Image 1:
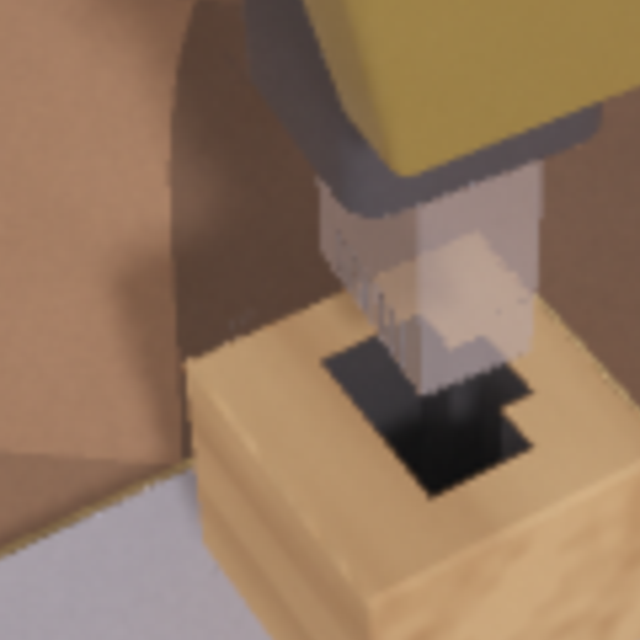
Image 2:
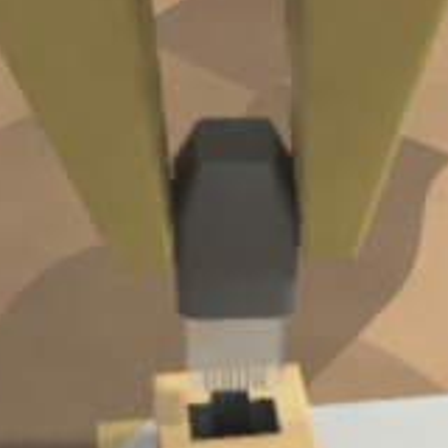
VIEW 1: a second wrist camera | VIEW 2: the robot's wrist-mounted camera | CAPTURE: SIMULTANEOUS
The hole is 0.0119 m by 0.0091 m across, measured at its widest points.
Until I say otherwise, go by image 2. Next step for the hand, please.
Roll the grasped component 4° counterclockwise, as seen from its rear end. Then push it straight in.
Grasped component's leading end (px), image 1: [424, 304]
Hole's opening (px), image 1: [425, 403]
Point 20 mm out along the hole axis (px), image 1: [423, 147]
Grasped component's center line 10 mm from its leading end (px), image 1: [423, 172]
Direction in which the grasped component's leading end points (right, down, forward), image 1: [0.02, 0.69, 0.72]
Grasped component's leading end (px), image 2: [233, 373]
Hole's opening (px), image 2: [233, 418]
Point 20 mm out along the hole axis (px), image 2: [234, 303]
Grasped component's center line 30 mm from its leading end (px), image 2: [234, 176]
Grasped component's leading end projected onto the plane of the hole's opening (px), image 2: [233, 418]
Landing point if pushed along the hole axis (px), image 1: [425, 403]
